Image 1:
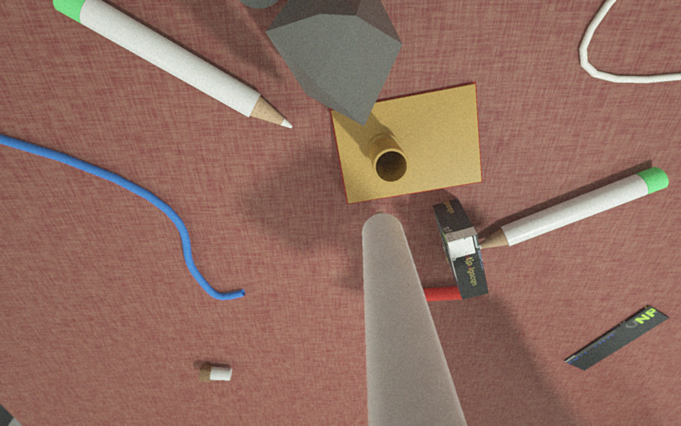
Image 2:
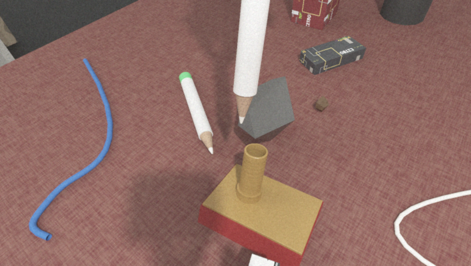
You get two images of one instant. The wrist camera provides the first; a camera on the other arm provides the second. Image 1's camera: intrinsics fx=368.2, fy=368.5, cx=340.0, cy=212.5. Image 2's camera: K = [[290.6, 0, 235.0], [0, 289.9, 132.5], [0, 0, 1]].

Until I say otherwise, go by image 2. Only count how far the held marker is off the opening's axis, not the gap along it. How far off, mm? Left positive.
15.6 mm
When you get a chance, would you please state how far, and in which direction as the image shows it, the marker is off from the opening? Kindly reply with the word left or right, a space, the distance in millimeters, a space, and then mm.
left 15.6 mm
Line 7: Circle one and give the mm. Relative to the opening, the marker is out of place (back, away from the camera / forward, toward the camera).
Forward, toward the camera, 9.2 mm
